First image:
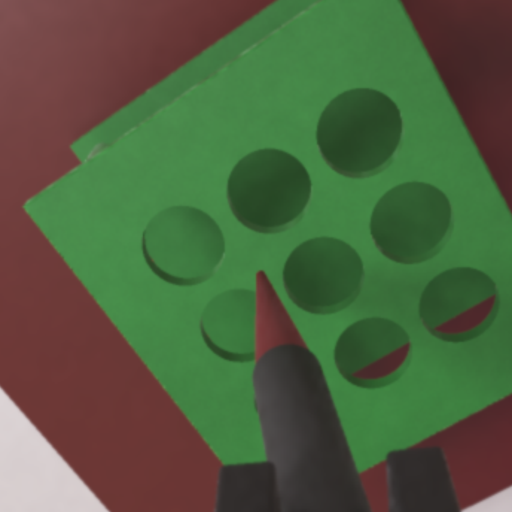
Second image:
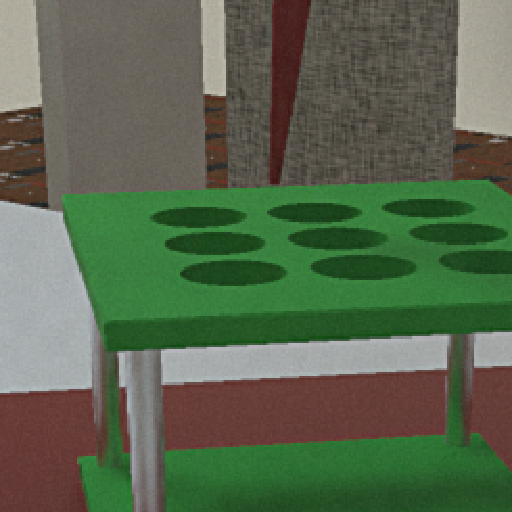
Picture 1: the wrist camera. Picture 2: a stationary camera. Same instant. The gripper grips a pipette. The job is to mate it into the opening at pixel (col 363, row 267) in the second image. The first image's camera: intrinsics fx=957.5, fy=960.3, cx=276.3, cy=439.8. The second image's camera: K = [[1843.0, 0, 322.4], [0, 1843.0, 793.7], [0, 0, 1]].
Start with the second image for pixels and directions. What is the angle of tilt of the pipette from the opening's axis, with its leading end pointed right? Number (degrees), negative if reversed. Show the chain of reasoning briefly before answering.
Leading end at (274, 183)
20 mm back along its center line: (287, 49)
If it were straight, that would be at (272, 49)
The difference has a component of 14.3 px right
At about 6.5 px/mm, that's 14.3 / 6.5 = 2.2 mm
Its rear end leans asin(2.2 / 20) = 6° that way, so its leading end points left
Final answer: -6
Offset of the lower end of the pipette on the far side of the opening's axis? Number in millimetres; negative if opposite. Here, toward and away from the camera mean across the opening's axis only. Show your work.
The second image: leading end at (274, 183), opening at (363, 267)
The first image: leading end at (260, 275), opening at (373, 353)
Let g be the gap along the axis, d the offset away from the second image's camera, and s the offset to the right in the second image
s ≈ -13.8 mm
In the second image it looks 12.7 mm out along the axis: 0.97 g + 0.23 d + 0.01 s = 12.7
In the first image it looks -18.5 mm out along the axis: 0.43 g - 0.89 d - 0.14 s = -18.5
Solving: g = 7.0 mm, d = 26.3 mm
Final answer: 26.3
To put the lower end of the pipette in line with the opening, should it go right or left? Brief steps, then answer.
Leading end at (274, 183), opening at (363, 267)
Gap along the axis ≈ 6.9 mm
Pushed straight in, it lands at (274, 228)
Its miss has a component of 89.1 px left
Scale that way ≈ 6.46 px/mm
Offset = 89.1 / 6.46 = 13.8 mm
Final answer: right
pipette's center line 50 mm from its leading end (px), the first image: (288, 382)
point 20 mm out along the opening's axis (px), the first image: (382, 400)
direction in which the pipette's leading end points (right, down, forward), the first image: [-0.09, -0.45, 0.89]
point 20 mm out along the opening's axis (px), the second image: (365, 125)
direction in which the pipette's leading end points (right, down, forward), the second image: [-0.11, 0.88, 0.47]
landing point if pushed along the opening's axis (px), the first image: (261, 262)
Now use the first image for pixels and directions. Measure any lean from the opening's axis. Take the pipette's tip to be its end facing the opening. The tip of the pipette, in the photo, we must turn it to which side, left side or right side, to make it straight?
right
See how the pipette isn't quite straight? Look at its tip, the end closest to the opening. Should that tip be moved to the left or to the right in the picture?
Right
